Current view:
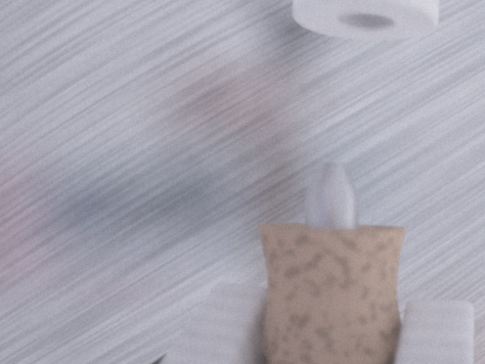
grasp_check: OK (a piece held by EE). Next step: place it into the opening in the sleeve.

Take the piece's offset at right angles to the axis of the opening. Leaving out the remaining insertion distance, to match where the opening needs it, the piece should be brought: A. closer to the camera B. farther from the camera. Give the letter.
A
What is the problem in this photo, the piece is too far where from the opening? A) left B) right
A
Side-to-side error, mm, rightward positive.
-3.2 mm
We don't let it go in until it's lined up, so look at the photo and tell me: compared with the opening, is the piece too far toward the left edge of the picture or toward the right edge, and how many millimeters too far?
Toward the left edge, 3.2 mm
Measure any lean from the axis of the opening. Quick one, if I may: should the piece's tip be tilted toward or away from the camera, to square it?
Toward
